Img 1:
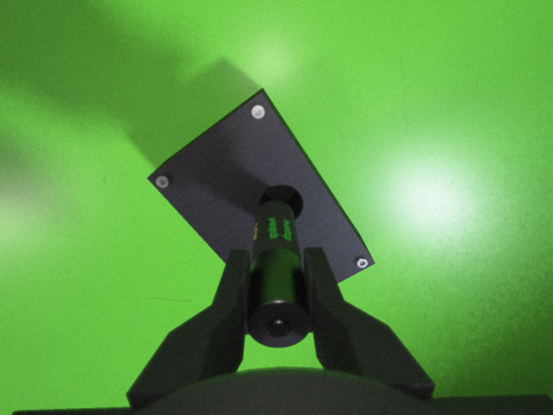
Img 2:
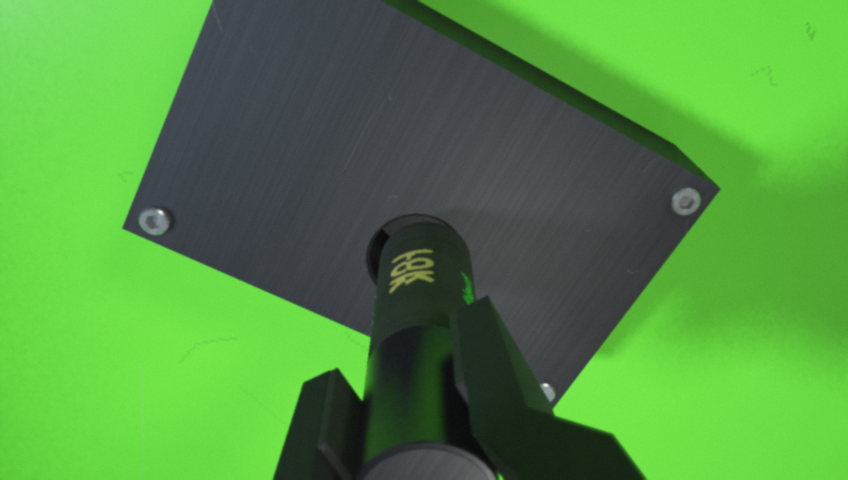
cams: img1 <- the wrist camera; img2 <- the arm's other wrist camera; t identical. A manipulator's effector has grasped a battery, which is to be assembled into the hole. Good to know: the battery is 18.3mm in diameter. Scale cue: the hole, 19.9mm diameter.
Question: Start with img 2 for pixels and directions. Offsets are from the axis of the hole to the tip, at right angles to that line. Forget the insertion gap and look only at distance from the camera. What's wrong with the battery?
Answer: Too close to the camera.
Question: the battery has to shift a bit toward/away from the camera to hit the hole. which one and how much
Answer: away, 3.7 mm
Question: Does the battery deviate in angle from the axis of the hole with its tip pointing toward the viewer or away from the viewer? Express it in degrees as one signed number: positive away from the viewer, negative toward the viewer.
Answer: 1
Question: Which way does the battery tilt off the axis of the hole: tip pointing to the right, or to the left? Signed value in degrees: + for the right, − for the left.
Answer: 1
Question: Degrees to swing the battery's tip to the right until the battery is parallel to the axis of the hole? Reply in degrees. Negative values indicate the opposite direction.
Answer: -1
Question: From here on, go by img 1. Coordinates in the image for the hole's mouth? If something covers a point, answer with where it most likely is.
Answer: [281, 205]
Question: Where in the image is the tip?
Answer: [274, 217]
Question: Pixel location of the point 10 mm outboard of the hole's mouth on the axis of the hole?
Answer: [282, 214]
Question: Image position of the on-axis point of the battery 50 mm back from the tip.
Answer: [277, 290]
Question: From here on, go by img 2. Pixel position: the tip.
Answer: [425, 262]
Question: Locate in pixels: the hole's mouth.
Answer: [416, 259]
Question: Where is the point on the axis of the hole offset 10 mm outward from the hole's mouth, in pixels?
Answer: [416, 282]
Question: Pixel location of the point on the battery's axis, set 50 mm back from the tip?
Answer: [426, 422]
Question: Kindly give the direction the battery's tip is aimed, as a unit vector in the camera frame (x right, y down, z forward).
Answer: [0.00, -0.42, 0.91]
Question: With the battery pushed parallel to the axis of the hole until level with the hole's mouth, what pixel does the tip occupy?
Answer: [424, 243]
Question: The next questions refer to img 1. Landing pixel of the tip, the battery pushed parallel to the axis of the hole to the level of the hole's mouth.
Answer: [274, 209]
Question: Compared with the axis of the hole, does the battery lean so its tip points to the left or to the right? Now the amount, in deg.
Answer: 0°
